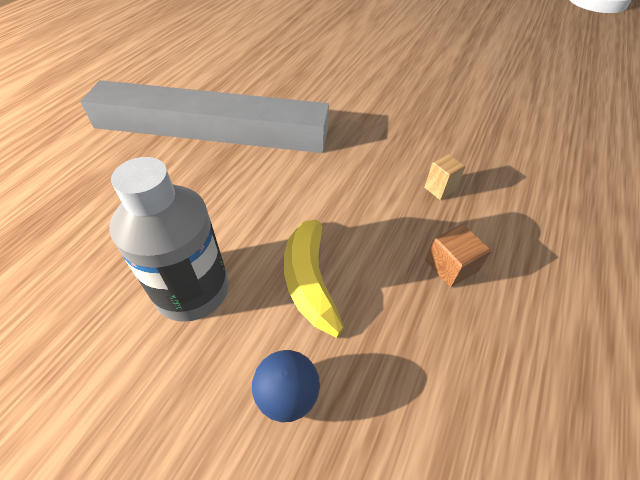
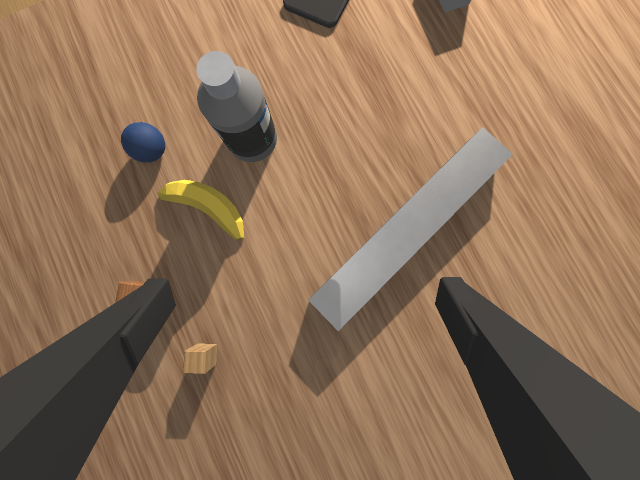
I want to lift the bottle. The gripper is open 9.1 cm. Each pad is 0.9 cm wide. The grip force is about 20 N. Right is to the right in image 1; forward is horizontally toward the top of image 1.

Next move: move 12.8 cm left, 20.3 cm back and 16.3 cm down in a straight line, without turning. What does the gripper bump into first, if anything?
Nothing
